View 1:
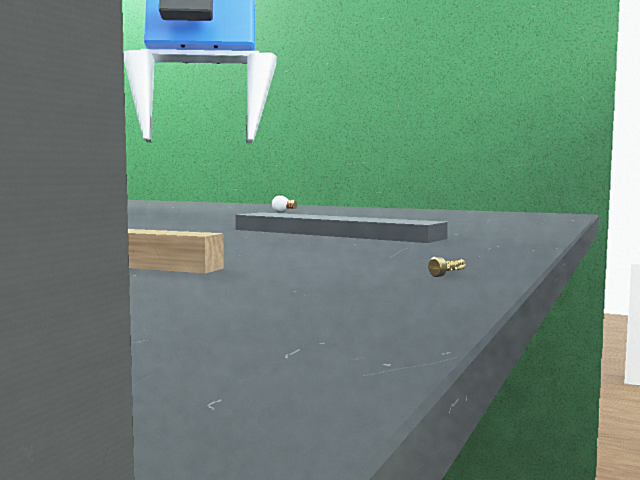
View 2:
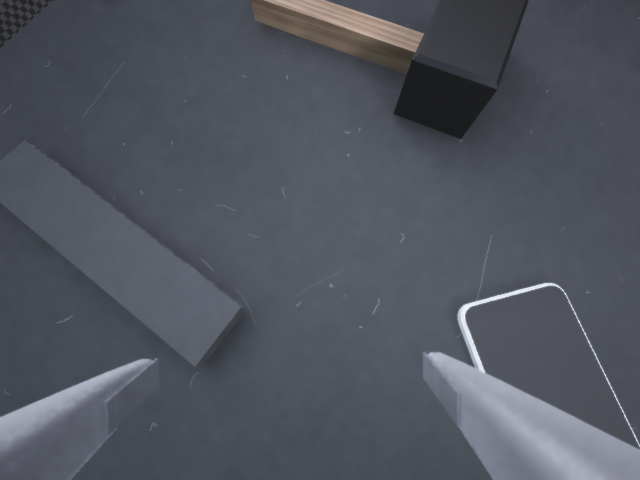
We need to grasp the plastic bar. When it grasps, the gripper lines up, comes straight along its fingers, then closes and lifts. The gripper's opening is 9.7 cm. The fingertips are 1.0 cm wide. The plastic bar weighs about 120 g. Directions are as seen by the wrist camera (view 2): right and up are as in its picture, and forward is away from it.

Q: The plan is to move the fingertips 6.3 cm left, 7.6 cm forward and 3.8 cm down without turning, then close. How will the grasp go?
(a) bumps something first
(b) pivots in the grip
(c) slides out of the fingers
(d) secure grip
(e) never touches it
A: e

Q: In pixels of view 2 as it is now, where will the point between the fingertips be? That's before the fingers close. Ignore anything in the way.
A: (201, 377)

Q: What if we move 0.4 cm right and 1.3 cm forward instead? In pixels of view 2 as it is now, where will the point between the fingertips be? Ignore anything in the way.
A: (305, 354)

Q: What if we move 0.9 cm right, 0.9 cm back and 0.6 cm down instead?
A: (316, 395)
